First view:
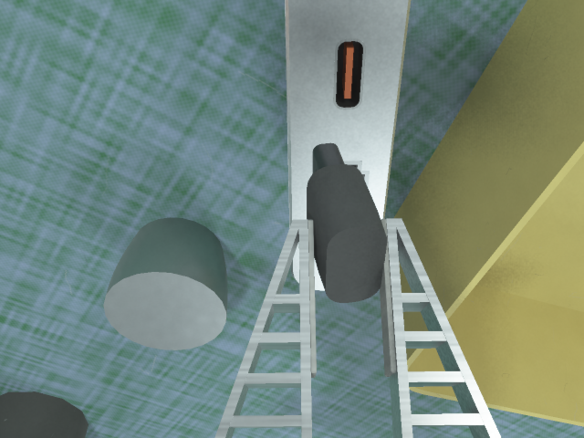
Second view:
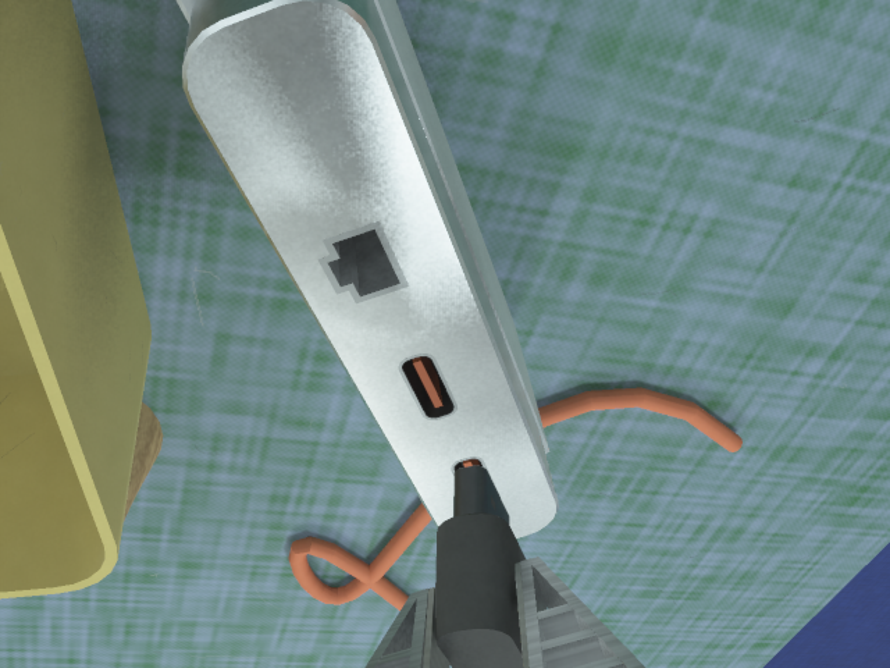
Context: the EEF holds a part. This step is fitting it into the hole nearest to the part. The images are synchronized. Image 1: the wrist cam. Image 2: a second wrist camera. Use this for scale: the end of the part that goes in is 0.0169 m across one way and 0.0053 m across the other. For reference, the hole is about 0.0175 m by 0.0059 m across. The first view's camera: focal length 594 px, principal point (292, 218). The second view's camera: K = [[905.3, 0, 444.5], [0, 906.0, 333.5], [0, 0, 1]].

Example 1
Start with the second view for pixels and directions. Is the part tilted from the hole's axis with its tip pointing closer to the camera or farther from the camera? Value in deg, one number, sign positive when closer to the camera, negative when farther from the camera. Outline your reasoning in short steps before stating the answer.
If it were straight, the part would be seen about 54° from end-on
It's seen about 57° from end-on
Its tail end leans 57 - 54 = 3° farther from the camera, so its tip points closer to the camera
So: 3
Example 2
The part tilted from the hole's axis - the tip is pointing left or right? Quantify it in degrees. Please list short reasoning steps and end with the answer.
Tip at (482, 495)
20 mm back along its center line: (484, 613)
If it were straight, that would be at (505, 608)
The difference has a component of 21.5 px left
At about 6.99 px/mm, that's 21.5 / 6.99 = 3.1 mm
Its tail end leans asin(3.1 / 20) = 9° that way, so its tip points right
So: Right, 9°
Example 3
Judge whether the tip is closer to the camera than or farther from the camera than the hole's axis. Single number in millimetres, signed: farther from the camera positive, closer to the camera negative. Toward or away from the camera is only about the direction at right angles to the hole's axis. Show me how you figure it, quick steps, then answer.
The second view: tip at (482, 495), hole at (428, 388)
The first view: tip at (324, 177), hole at (349, 75)
Let g be the gap along the axis, d the offset away from the second view's camera, and s the offset to the right in the second view
s ≈ 5.9 mm
In the second view it looks 18.1 mm out along the axis: 0.73 g + 0.68 d - 0.02 s = 18.1
In the first view it looks 19.3 mm out along the axis: 0.48 g - 0.82 d - 0.32 s = 19.3
Solving: g = 31.7 mm, d = -7.3 mm
So: -7.3
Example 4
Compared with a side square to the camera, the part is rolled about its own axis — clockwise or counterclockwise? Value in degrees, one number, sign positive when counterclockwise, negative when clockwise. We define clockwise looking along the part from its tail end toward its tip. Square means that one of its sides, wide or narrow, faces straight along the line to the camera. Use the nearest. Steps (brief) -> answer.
Across its tip, its midline runs from (466, 497) to (498, 492)
Square to the camera, that would run from (466, 495) to (499, 495)
So it's rolled about 15° counterclockwise
So: 15
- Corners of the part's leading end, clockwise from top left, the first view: (312, 144), (338, 141), (335, 206), (311, 209)
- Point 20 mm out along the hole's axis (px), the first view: (355, 120)
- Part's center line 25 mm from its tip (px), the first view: (353, 260)
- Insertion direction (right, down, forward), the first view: [0.00, -0.66, 0.75]
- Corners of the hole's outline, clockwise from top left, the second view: (398, 362), (429, 353), (457, 411), (428, 420)
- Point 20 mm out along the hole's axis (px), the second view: (442, 471)
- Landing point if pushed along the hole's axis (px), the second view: (454, 355)
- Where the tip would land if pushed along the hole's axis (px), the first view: (318, 98)
